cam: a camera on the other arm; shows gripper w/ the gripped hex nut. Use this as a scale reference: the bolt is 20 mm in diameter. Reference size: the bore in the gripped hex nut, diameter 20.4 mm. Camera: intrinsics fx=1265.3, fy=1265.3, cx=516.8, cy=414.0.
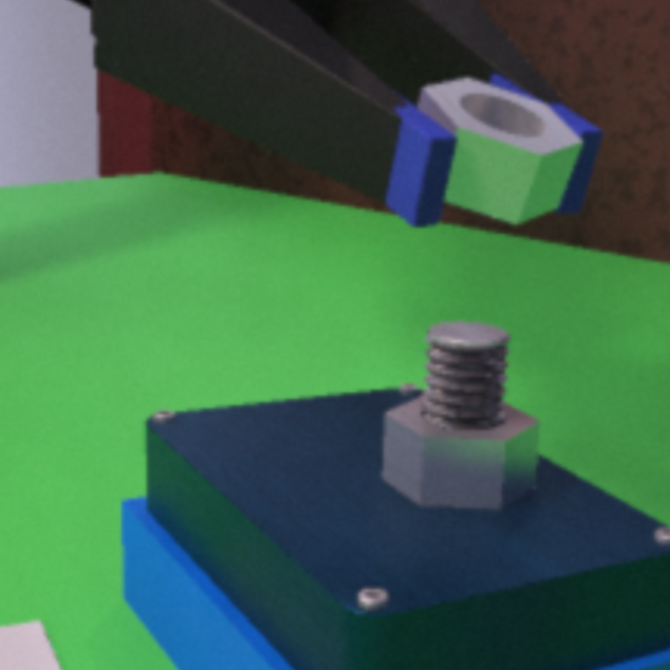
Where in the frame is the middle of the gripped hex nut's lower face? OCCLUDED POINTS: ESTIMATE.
(480, 183)
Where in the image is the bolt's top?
(468, 331)
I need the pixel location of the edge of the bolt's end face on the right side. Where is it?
(507, 333)
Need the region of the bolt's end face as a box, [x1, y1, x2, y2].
[430, 321, 507, 341]
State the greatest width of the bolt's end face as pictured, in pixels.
77 px
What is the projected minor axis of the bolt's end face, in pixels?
19 px
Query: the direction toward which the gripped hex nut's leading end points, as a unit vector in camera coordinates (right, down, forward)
[-0.32, 0.79, 0.52]
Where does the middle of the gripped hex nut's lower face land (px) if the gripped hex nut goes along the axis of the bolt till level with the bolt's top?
(470, 329)
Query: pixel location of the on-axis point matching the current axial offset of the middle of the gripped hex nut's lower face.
(478, 184)
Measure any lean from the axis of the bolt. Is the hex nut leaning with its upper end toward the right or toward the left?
Its upper end is leaning toward the right.
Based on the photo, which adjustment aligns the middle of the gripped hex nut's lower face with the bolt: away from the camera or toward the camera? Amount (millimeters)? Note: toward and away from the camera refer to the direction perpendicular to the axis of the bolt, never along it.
Can't tell exactly from this view: somewhere between 5.0 mm toward and 8.0 mm away. I'd look again from closer, or from another side.
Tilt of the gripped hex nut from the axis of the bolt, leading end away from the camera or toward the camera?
Away
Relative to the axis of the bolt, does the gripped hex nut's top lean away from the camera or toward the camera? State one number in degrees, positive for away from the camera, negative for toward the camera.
-16
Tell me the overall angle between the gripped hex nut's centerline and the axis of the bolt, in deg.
21°
